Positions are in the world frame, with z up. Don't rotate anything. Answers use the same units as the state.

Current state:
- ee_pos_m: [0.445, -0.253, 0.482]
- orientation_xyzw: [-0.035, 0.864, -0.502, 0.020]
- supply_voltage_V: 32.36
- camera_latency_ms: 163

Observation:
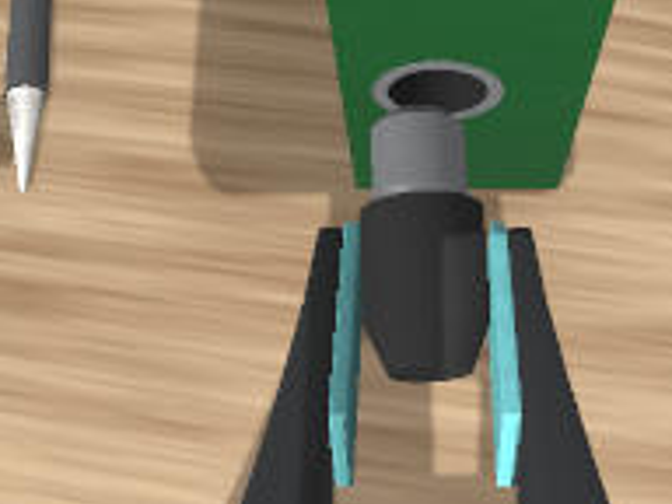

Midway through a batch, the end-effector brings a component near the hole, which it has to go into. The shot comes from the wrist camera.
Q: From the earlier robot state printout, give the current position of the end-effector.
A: [0.445, -0.253, 0.482]
